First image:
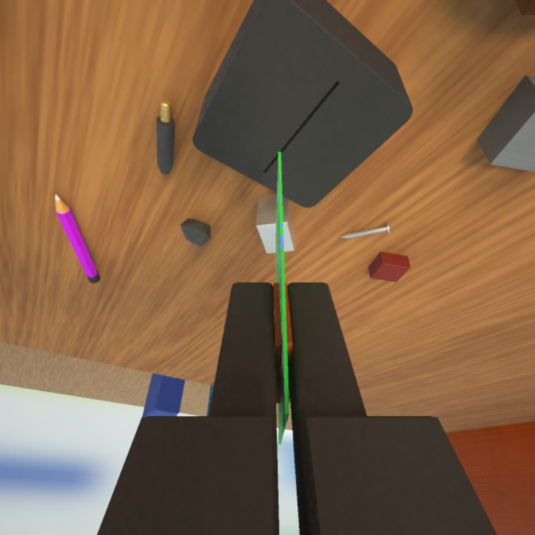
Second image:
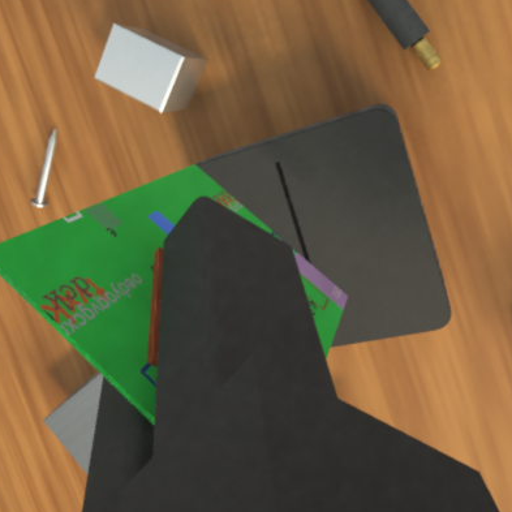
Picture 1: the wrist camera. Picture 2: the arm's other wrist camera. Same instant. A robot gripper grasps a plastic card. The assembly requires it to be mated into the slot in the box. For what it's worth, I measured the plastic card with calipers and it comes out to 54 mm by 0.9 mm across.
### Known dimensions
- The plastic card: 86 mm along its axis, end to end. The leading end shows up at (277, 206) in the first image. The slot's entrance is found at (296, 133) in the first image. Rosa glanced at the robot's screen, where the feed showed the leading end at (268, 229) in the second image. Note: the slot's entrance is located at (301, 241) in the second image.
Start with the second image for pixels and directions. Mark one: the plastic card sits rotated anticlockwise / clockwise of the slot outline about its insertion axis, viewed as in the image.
anticlockwise
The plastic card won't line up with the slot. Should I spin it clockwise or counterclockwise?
Spin it 34° clockwise.
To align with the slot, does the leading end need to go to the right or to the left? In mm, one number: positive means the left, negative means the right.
-4
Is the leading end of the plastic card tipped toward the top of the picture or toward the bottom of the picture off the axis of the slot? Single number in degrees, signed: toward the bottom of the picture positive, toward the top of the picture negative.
-1
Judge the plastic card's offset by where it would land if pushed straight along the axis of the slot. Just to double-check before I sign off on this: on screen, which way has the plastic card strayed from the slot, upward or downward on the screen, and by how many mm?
Upward, 12 mm
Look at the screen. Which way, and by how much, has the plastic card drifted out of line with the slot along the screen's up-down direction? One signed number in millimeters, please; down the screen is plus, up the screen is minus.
-12 mm
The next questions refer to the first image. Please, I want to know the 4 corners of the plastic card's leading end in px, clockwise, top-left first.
(278, 154), (280, 154), (277, 244), (275, 244)
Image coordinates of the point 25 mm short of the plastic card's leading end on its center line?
(278, 254)
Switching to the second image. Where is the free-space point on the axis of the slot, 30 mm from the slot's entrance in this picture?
(285, 268)
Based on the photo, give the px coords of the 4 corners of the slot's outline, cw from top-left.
(275, 165), (279, 164), (326, 314), (322, 315)
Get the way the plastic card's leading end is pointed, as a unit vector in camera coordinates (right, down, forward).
[0.38, -0.21, 0.90]
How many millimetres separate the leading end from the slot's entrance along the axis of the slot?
36 mm
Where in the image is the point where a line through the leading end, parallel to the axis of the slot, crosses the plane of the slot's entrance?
(290, 203)
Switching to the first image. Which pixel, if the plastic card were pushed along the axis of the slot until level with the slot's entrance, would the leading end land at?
(279, 153)
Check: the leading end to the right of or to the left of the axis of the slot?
left
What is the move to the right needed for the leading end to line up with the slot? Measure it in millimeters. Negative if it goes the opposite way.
+8
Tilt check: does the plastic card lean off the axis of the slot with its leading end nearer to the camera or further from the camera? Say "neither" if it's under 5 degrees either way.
neither
